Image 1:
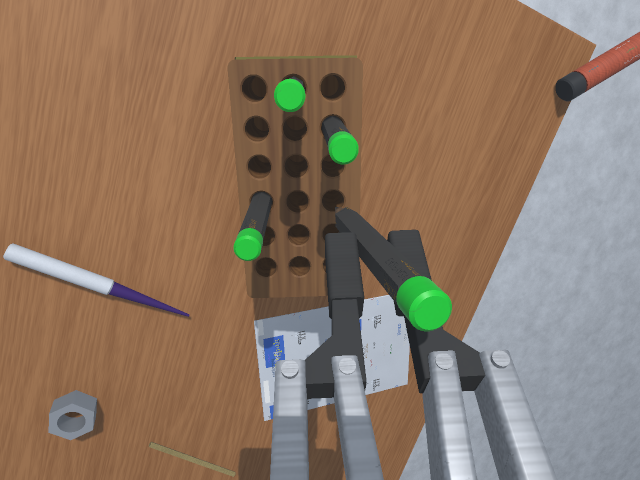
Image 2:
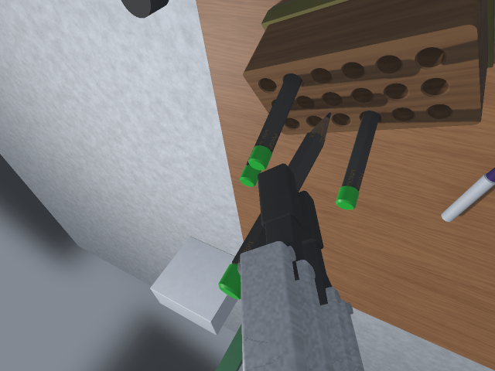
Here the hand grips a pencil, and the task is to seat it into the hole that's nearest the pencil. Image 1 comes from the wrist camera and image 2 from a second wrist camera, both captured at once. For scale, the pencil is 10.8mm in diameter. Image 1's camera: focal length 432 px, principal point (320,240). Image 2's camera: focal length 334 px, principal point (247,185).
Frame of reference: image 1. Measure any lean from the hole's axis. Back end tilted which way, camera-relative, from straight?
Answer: Toward the camera.
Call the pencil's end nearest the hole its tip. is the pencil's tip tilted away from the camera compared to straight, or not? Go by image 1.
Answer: yes
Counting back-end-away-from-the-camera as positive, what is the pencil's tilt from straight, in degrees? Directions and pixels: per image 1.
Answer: -2 degrees
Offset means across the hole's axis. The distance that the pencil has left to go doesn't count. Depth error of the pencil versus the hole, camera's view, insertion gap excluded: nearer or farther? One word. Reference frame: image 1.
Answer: nearer
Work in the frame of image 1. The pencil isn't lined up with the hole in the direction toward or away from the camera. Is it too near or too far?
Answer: Too near
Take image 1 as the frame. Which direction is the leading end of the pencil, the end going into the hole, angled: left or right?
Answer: left
